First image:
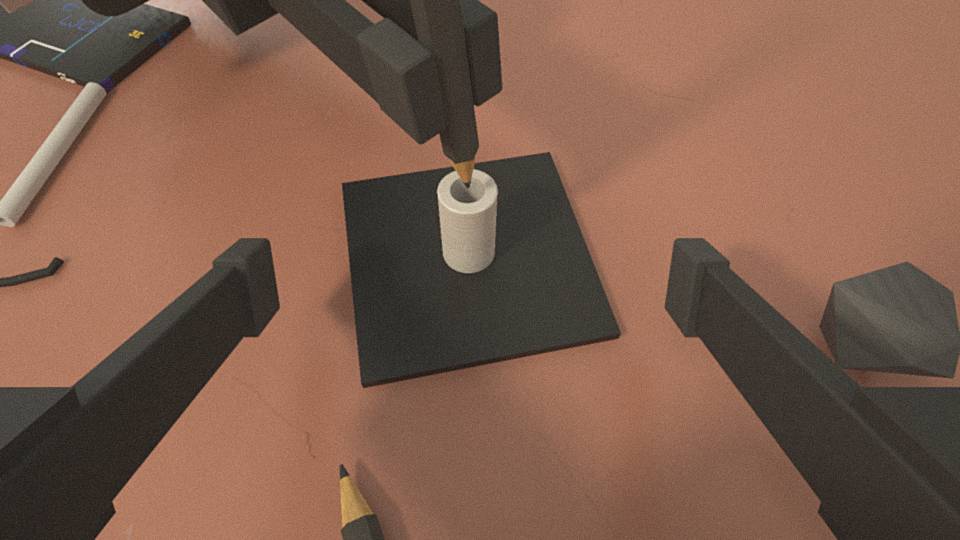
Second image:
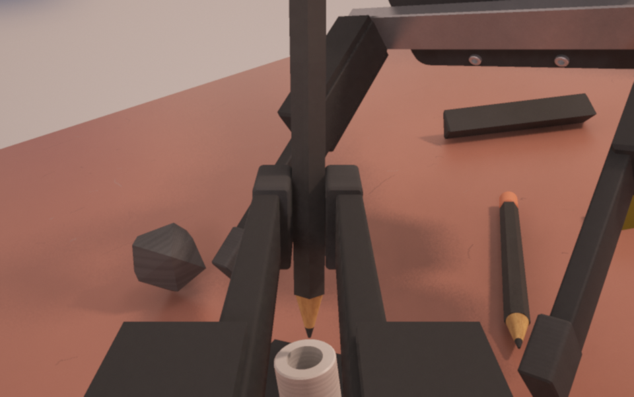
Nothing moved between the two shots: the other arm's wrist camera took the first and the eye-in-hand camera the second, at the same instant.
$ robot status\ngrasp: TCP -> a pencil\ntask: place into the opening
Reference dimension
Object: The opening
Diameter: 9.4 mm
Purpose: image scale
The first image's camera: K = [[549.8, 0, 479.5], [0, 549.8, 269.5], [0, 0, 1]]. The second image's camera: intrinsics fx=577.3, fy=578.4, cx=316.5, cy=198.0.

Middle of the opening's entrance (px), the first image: (467, 189)
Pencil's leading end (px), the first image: (467, 187)
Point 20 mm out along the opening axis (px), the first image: (466, 132)
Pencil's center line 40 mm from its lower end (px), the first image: (445, 58)
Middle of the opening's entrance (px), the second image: (304, 357)
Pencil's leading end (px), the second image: (309, 337)
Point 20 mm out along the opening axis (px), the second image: (294, 289)
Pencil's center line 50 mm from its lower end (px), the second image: (308, 149)
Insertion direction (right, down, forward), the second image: [0.12, 0.92, 0.37]
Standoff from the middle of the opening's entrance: 4 mm
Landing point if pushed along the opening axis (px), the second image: (311, 350)
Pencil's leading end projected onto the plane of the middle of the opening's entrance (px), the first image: (468, 198)
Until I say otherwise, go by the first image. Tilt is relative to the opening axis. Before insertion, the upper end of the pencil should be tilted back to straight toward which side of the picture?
Right
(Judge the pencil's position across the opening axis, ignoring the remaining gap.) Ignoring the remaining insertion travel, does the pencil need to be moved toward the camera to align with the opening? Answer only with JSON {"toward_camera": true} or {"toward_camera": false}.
{"toward_camera": false}
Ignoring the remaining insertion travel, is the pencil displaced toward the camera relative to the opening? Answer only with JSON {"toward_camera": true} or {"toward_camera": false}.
{"toward_camera": true}
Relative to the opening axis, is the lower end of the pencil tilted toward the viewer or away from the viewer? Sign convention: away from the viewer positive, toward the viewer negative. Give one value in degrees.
4
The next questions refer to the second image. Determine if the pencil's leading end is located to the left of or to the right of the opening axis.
Right
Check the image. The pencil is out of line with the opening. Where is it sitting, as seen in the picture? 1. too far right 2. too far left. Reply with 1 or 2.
1
